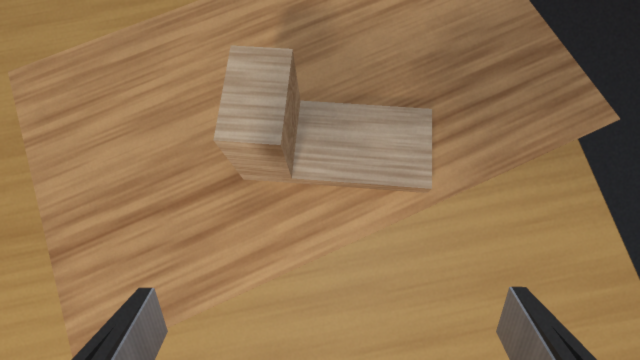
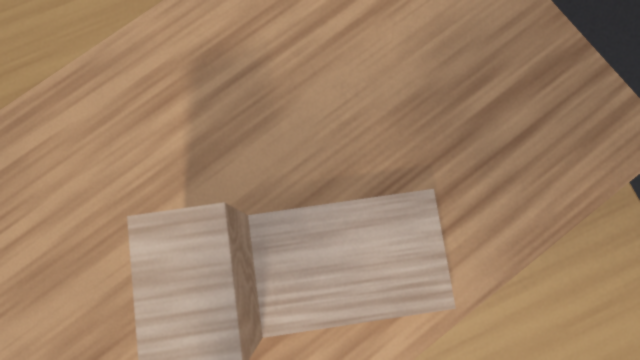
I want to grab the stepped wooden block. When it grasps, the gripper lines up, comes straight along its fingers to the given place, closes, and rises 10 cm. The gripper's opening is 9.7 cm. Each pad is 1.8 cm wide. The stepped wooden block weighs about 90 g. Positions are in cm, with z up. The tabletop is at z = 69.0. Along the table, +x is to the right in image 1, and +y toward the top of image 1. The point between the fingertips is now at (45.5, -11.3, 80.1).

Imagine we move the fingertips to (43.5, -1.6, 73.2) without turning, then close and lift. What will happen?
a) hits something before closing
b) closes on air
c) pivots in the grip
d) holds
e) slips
d
